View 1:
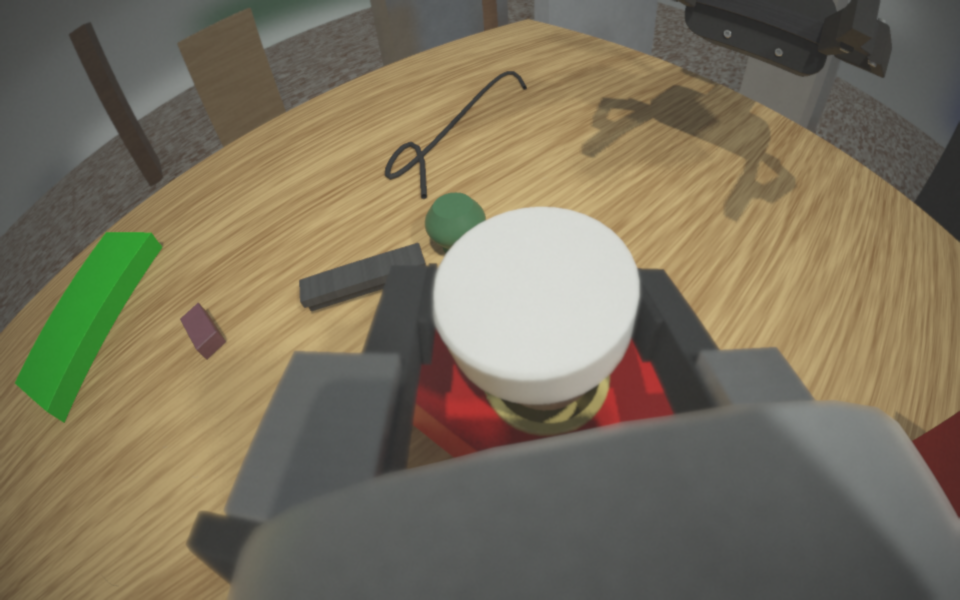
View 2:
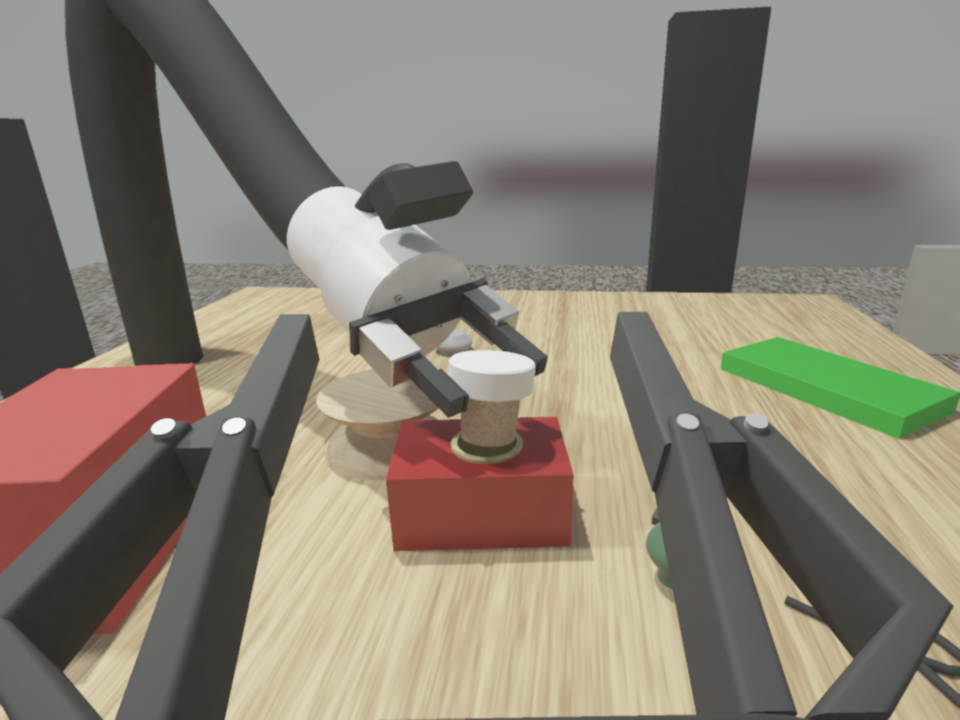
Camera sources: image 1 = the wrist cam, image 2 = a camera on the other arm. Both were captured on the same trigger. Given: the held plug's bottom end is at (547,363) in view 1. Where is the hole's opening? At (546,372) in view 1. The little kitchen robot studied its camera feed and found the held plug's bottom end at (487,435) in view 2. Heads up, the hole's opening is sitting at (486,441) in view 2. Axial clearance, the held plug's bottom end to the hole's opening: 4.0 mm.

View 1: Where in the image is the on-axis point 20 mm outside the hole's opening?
(551,340)
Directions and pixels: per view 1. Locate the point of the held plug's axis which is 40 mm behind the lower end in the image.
(534,290)
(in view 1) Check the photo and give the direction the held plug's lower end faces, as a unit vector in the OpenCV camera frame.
[0.21, 0.55, 0.81]
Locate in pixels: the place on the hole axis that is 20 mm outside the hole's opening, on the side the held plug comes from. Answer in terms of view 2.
(485,410)
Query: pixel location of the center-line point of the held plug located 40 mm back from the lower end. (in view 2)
(491,368)
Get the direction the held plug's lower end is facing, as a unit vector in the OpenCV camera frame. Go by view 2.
[-0.05, 0.96, 0.26]
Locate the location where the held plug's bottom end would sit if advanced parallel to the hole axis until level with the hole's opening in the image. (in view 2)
(488,442)
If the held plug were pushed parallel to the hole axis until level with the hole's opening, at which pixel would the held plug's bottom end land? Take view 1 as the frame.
(546,369)
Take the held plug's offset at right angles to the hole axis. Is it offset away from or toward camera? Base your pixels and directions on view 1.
Away
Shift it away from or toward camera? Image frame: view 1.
Toward
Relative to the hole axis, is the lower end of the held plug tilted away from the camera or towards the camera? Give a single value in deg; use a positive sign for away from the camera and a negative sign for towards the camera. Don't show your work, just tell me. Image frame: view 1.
4
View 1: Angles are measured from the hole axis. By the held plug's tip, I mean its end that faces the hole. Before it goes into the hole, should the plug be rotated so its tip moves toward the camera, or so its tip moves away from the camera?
It should be rotated so its tip moves toward the camera.
